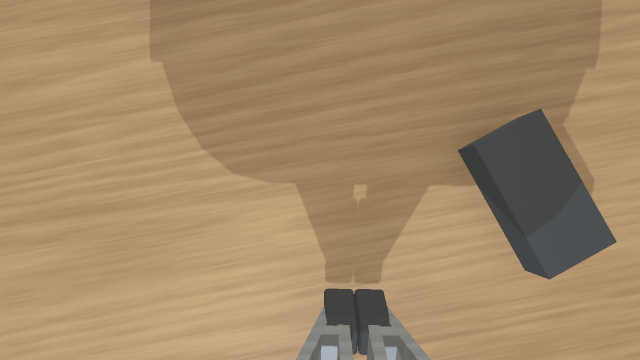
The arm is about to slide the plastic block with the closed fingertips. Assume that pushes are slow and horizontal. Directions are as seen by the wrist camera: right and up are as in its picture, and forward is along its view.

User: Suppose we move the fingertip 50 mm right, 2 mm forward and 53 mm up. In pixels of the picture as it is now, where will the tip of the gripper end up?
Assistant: [530, 109]

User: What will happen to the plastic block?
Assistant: It slides, and turns clockwise by about 55° (seen from above).
